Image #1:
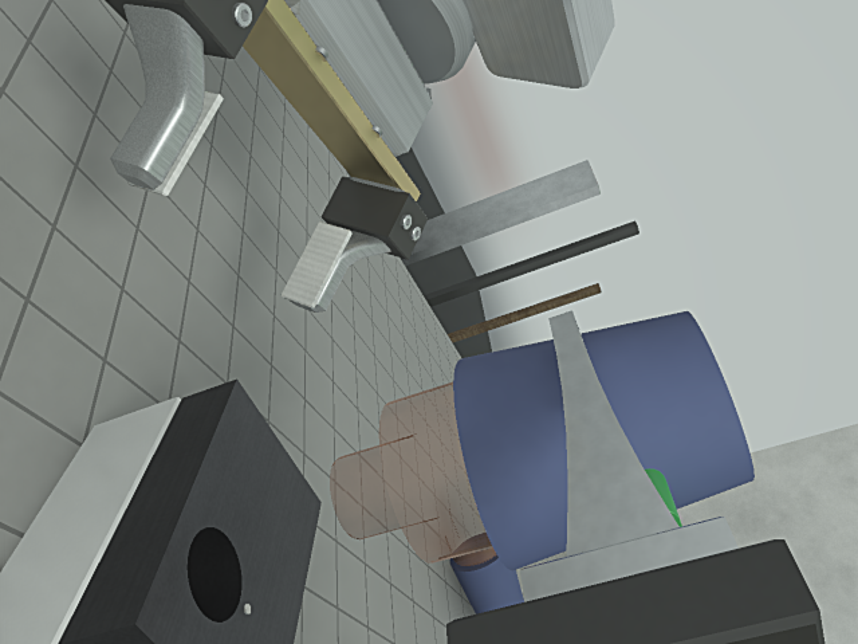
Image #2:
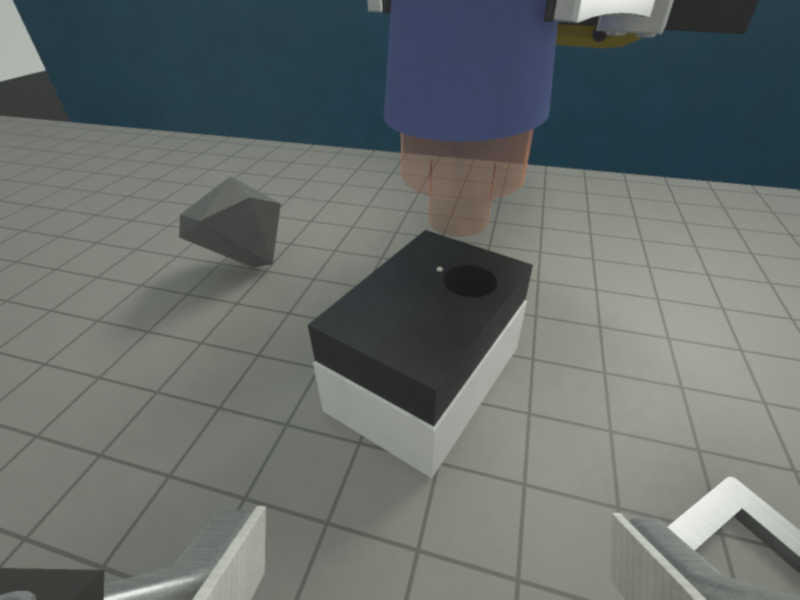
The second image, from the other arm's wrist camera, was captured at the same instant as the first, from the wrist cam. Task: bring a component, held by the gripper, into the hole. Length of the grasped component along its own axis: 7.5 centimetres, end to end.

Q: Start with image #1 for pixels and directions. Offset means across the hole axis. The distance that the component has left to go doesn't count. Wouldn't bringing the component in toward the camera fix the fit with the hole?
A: Yes
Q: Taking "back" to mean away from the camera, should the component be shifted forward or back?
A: forward
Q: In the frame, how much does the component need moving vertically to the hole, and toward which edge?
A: 7.0 mm, toward the bottom edge
